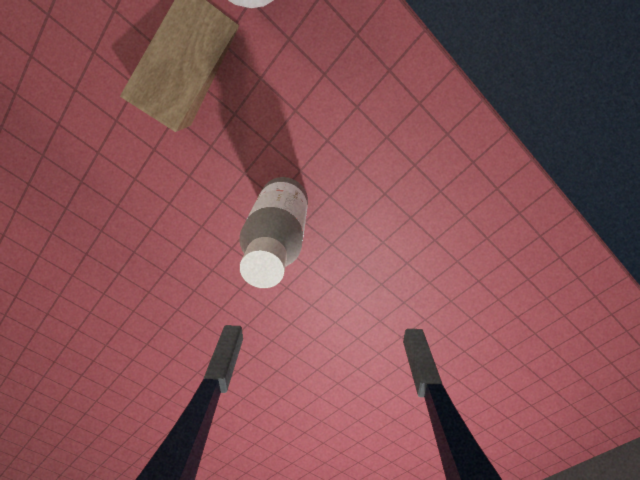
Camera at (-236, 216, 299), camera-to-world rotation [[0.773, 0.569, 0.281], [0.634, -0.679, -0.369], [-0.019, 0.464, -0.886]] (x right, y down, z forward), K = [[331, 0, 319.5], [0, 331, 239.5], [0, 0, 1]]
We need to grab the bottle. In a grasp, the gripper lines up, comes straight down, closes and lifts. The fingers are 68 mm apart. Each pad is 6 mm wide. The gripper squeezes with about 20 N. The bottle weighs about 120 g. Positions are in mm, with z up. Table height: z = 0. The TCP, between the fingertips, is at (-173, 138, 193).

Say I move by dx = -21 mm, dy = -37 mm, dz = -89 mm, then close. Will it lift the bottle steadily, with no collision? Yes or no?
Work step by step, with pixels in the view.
Open fingertips: (217, 255) and (316, 257)
Their height above the table: 104 mm
Way in: clear.
The fingers overlap it by 19 mm from their tips.
Width at the pads: 27 mm
Once gripped, the pads press on it head-on.
Weight: about 120 g
Center of mass: (276, 223), 1 mm horizontally from the middle of where it's gripped
The pads can hold that.
Answer: Yes

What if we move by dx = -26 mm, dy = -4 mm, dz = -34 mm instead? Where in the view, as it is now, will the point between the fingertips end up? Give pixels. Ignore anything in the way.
(277, 264)

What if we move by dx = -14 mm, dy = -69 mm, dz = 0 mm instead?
(210, 400)

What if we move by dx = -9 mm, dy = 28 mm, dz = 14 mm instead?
(355, 305)

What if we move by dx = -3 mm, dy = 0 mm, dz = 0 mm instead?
(317, 330)

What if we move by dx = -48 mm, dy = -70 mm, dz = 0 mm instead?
(145, 369)

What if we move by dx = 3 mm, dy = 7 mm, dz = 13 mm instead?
(341, 351)

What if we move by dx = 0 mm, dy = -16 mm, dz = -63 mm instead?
(306, 275)

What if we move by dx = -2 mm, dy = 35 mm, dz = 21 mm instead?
(386, 317)
